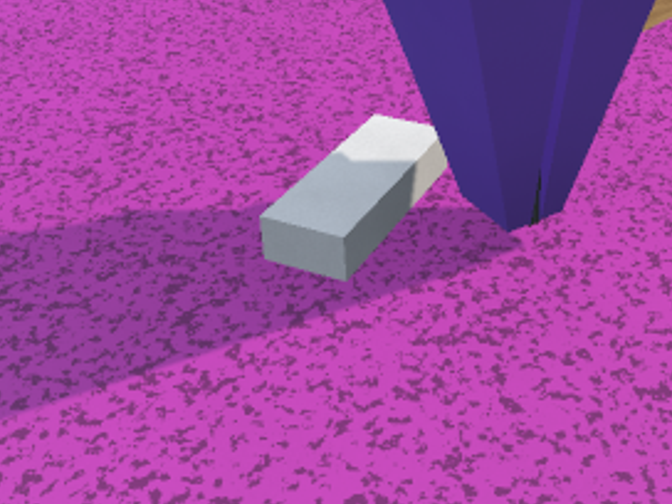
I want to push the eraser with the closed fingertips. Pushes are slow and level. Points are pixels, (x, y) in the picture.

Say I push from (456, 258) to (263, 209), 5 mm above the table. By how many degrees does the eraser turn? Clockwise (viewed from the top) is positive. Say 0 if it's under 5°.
63
